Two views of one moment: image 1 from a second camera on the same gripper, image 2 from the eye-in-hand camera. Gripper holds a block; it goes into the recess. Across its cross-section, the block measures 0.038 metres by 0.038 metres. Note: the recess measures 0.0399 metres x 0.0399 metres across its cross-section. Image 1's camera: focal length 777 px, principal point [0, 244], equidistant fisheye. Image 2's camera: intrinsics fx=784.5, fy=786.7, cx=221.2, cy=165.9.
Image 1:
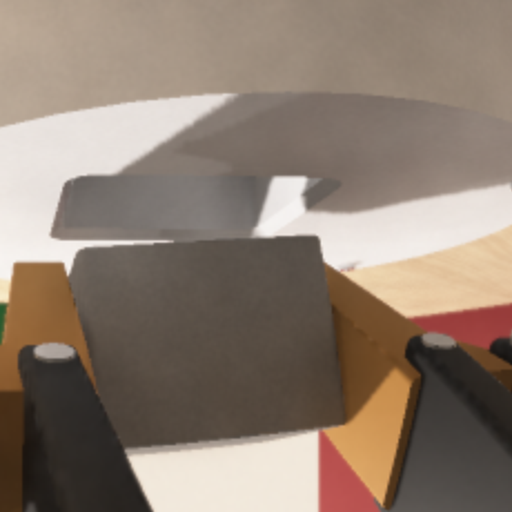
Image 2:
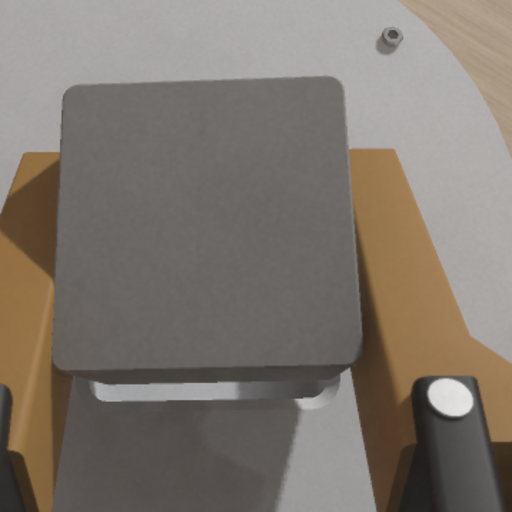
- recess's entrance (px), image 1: [183, 213]
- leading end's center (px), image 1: [178, 274]
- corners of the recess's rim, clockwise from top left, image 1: [79, 178], [335, 182], [256, 238], [58, 238]
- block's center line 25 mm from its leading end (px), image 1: [193, 423]
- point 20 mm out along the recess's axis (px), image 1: [188, 330]
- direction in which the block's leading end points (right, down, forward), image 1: [-0.05, -0.95, 0.30]
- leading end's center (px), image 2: [215, 260]
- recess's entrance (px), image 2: [207, 279]
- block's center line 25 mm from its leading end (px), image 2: [205, 223]
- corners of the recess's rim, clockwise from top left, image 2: [98, 175], [314, 173], [329, 396], [86, 400]
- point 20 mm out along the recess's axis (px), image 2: [206, 243]
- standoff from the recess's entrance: 11 mm
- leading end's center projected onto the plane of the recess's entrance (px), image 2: [215, 279]
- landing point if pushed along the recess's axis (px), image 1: [175, 213]
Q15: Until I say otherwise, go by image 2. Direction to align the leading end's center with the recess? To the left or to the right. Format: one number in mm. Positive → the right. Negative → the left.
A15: -1
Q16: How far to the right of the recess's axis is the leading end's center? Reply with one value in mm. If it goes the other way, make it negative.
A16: 1
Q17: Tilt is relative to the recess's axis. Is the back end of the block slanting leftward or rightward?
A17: It slants leftward.
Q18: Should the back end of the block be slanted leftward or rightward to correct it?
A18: It should be slanted rightward.
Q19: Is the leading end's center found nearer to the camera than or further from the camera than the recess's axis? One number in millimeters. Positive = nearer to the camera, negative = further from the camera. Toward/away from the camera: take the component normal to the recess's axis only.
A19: 0
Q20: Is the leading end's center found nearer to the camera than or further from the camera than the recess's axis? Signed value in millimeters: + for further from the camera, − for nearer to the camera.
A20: 0
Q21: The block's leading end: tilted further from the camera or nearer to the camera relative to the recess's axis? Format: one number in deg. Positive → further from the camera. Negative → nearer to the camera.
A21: 6
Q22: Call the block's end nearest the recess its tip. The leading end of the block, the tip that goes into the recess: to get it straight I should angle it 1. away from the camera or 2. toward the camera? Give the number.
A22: 2
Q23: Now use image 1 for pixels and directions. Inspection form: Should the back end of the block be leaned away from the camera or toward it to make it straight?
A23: The back end should be leaned 5° away from the camera.
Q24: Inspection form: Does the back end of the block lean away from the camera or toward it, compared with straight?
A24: The back end leans 5° toward the camera.
